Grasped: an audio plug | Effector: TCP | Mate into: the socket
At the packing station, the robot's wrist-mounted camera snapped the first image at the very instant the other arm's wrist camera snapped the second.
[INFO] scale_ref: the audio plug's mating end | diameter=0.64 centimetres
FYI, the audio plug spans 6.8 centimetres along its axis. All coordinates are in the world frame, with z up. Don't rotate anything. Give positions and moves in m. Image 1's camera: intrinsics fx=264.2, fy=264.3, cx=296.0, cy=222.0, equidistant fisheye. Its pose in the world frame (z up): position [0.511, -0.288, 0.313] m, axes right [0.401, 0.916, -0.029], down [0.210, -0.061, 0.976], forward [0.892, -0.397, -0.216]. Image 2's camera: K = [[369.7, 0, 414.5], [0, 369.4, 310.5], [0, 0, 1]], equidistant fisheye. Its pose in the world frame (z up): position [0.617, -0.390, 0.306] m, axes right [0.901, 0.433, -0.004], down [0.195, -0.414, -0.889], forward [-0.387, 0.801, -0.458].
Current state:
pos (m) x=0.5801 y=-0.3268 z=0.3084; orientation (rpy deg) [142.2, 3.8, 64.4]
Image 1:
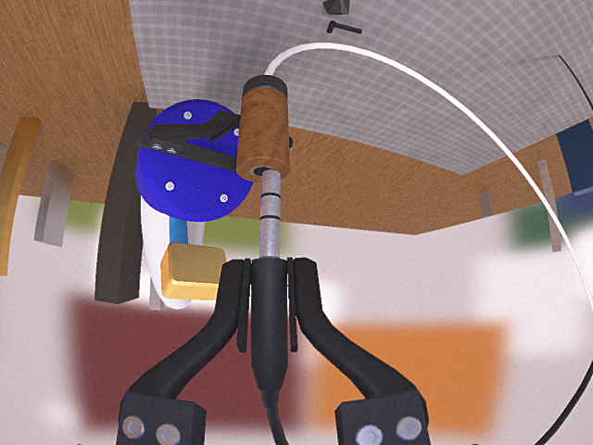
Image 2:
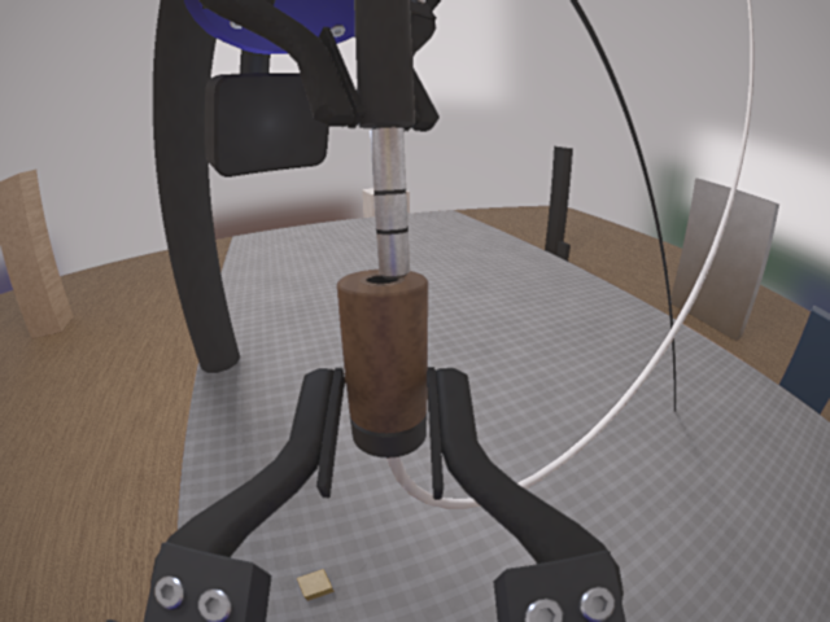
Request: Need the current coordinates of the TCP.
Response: x=0.5801 y=-0.3268 z=0.3084

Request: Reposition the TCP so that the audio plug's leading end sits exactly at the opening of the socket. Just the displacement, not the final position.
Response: x=-0.0014 y=-0.0026 z=0.0000
